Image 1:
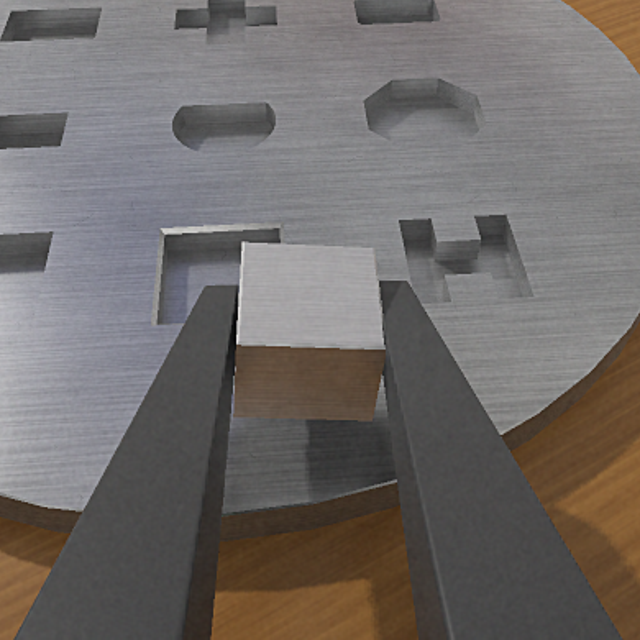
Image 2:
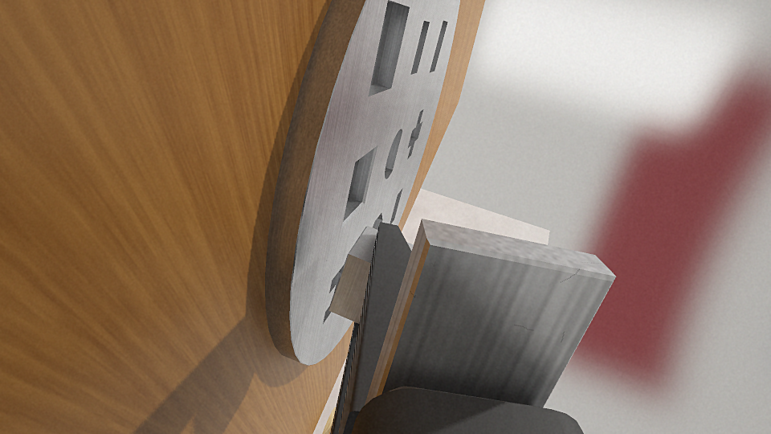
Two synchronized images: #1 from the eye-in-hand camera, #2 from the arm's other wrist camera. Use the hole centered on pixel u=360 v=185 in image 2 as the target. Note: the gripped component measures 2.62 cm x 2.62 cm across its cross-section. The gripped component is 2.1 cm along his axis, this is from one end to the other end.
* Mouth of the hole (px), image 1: (221, 270)
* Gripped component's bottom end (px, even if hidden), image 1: (302, 366)
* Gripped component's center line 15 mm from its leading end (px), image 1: (307, 314)
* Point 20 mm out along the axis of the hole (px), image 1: (213, 210)
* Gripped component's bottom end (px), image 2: (348, 266)
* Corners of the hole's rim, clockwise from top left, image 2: (355, 164), (376, 148), (364, 202), (342, 225)
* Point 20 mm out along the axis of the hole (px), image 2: (401, 198)
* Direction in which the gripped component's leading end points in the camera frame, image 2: [-0.92, -0.38, 0.06]
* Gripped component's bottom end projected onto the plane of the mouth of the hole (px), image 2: (319, 255)
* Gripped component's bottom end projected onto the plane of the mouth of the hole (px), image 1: (303, 401)
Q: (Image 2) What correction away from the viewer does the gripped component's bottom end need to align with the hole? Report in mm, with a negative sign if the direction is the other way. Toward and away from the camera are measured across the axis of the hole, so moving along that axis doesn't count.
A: +25.5
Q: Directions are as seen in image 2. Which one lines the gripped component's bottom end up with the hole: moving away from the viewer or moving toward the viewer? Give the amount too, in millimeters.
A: 25.5 mm away
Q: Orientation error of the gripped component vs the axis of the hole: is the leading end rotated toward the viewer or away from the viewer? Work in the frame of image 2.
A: Toward
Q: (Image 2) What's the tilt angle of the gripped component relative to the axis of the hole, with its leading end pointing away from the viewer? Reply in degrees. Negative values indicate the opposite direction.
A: -6
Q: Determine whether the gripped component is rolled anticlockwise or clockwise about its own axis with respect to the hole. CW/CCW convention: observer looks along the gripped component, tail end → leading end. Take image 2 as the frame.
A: Clockwise
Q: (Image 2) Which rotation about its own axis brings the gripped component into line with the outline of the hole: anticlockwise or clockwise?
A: Anticlockwise
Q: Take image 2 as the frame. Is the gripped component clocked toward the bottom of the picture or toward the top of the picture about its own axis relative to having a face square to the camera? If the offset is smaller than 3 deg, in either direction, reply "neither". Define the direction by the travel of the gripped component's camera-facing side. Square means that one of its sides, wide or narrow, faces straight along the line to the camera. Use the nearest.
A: Down
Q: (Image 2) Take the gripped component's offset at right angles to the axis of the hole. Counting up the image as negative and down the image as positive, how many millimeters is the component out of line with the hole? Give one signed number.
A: +34.0 mm
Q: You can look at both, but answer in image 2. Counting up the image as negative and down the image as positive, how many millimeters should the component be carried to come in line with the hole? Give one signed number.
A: -34.0 mm
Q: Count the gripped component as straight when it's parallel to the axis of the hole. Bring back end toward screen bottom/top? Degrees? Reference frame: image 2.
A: Toward screen top, 3°
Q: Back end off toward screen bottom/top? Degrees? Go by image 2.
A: Toward screen bottom, 3°
